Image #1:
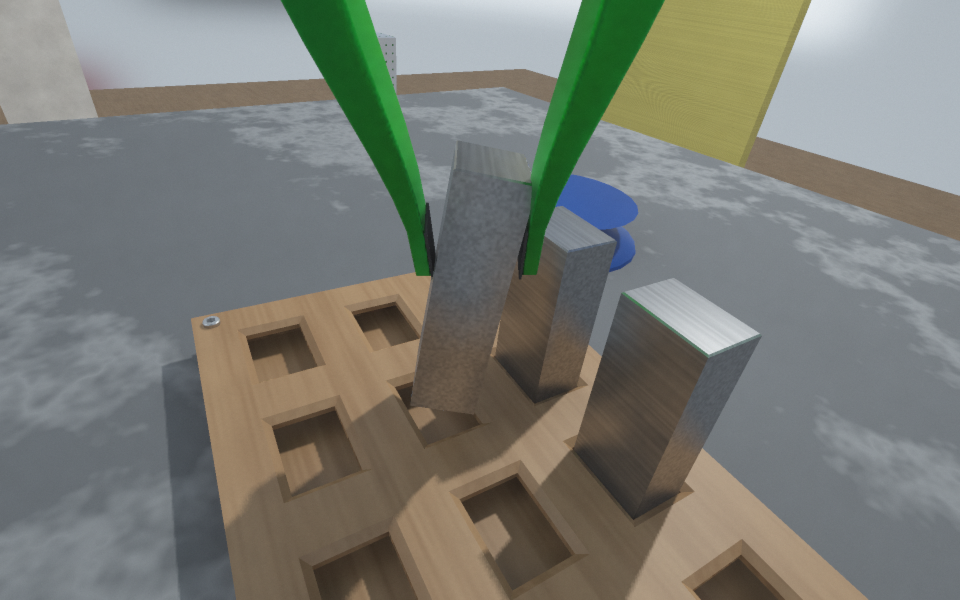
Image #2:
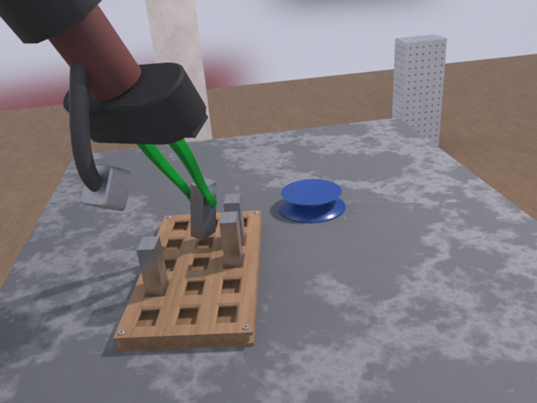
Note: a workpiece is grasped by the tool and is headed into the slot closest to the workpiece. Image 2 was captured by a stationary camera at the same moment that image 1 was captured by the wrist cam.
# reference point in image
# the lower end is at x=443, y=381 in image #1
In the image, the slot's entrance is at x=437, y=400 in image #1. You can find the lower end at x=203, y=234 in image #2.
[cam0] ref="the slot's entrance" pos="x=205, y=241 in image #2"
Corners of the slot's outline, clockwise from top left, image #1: x=394, y=383, x=445, y=367, x=483, y=419, x=428, y=440
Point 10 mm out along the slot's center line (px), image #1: x=439, y=374
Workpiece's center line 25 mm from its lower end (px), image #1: x=461, y=301
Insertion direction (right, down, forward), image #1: [-0.09, 0.82, 0.56]
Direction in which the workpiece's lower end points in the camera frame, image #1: [-0.21, 0.84, 0.50]
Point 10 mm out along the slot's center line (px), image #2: x=203, y=233
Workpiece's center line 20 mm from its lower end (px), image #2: x=203, y=217
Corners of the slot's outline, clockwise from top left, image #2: x=199, y=236, x=214, y=235, x=211, y=246, x=195, y=247
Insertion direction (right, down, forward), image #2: [0.07, 0.89, 0.45]
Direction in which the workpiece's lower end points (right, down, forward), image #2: [-0.06, 0.89, 0.45]
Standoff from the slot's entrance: 10.4 mm
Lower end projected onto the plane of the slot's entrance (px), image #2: x=204, y=243
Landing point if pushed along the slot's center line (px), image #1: x=441, y=408
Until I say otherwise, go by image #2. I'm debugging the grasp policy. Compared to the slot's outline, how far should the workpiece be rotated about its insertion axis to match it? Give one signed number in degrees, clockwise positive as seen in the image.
-29°
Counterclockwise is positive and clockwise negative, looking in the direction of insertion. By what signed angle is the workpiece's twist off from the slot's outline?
-29°
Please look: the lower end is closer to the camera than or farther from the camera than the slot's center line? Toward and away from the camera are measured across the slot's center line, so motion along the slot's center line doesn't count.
Closer
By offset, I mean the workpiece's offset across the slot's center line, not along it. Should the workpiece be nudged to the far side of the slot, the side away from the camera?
Yes
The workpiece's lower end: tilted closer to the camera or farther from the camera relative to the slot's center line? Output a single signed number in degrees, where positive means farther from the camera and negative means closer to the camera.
2
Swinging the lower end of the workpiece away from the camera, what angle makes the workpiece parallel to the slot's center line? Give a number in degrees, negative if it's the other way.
-2
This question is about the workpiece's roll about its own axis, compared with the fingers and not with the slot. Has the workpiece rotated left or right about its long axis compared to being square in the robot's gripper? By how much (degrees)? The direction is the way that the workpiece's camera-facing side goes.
1° right
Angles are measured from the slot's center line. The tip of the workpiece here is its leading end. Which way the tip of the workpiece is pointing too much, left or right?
It points too much to the left.
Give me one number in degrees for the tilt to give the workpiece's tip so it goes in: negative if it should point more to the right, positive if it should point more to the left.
-7°
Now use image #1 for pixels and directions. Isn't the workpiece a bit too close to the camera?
Yes
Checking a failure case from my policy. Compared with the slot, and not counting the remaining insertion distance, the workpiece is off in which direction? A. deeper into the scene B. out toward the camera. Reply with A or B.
B
